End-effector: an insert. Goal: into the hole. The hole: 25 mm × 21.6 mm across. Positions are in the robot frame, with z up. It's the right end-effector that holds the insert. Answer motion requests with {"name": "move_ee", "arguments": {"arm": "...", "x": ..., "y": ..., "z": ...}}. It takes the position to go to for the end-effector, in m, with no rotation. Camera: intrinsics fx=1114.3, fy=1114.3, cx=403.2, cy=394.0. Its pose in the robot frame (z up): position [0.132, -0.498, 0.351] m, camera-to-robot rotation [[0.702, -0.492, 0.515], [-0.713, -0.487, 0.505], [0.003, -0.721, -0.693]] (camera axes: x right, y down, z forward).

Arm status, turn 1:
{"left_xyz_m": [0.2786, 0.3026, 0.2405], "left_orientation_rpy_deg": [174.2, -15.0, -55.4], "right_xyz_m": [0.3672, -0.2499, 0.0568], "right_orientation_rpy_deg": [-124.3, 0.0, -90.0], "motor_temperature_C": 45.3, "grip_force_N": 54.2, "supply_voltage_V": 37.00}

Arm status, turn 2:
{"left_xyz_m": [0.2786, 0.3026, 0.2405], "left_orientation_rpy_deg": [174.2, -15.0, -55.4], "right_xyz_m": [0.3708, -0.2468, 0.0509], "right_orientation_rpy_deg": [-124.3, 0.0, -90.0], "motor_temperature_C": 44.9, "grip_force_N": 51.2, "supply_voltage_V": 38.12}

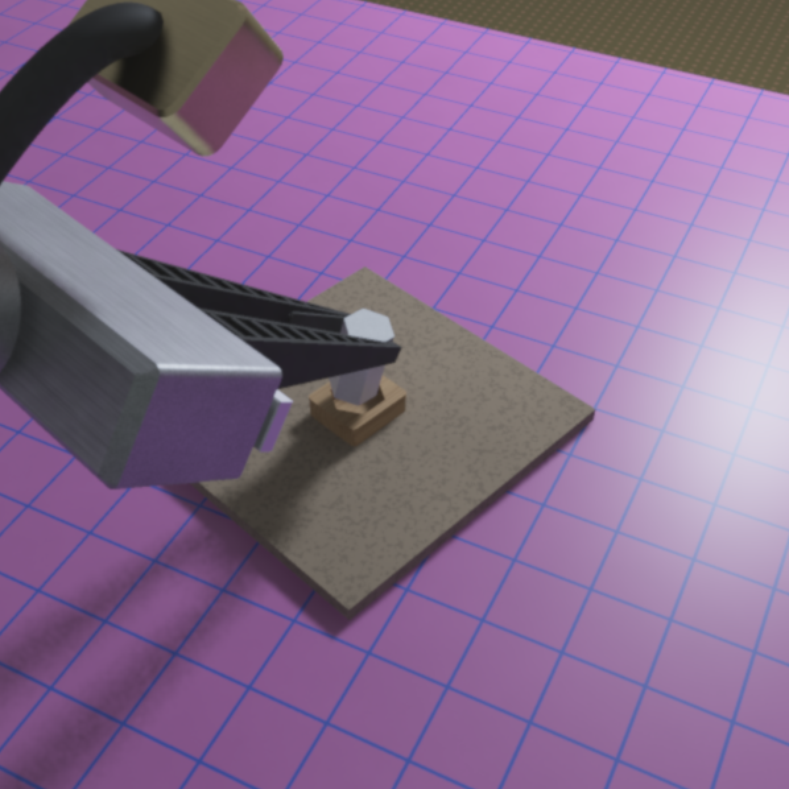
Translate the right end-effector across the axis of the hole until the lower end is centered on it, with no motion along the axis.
{"name": "move_ee", "arguments": {"arm": "right", "x": 0.3734, "y": -0.2470, "z": 0.0509}}
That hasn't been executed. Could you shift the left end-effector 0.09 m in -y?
{"name": "move_ee", "arguments": {"arm": "left", "x": 0.2786, "y": 0.2126, "z": 0.2405}}
